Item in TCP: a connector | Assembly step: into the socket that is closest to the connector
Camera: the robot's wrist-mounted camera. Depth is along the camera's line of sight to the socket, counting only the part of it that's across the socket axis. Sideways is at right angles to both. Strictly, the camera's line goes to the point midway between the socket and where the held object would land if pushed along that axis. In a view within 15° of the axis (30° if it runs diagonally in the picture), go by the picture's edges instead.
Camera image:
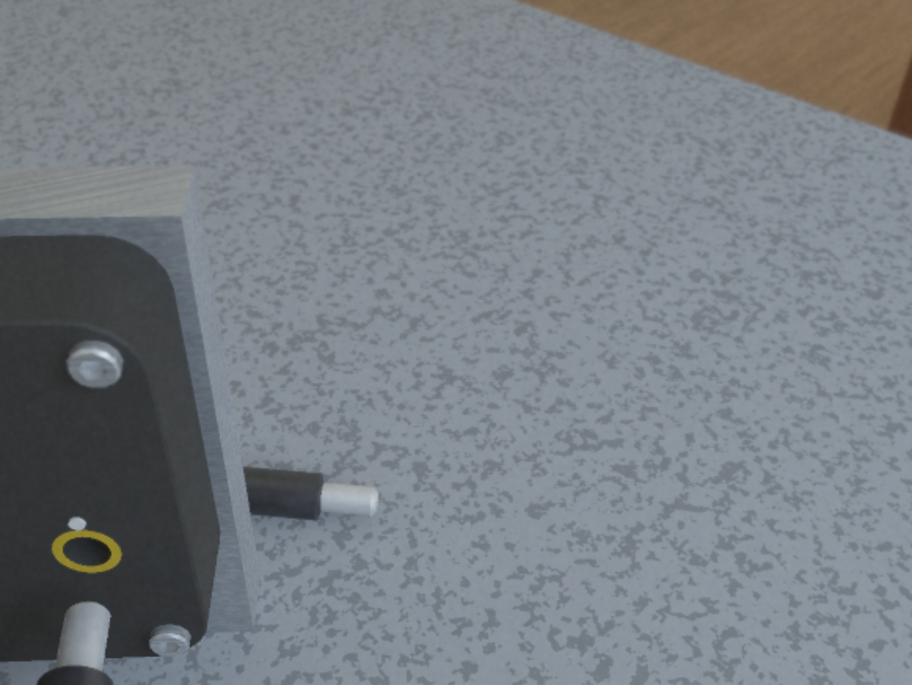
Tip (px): [88, 610]
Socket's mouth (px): [87, 551]
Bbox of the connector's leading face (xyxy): [73, 601, 104, 620]
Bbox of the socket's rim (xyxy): [62, 536, 111, 566]
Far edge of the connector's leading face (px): [86, 620]
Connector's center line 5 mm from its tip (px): [82, 644]
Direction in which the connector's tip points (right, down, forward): [-0.13, -0.59, 0.80]
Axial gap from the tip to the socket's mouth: 6.3 mm
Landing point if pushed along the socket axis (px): [99, 569]

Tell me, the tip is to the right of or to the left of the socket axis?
Right

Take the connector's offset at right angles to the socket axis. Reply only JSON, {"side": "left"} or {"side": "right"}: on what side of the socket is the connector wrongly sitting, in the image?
{"side": "right"}

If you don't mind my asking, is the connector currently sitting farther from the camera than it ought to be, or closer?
farther

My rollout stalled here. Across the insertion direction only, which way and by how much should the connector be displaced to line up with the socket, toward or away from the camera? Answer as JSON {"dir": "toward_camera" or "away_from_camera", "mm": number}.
{"dir": "toward_camera", "mm": 3.3}

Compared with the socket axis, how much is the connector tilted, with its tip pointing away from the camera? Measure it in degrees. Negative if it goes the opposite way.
4

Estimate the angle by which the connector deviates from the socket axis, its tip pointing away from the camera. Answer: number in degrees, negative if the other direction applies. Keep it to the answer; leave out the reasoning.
4
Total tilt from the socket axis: 5 degrees
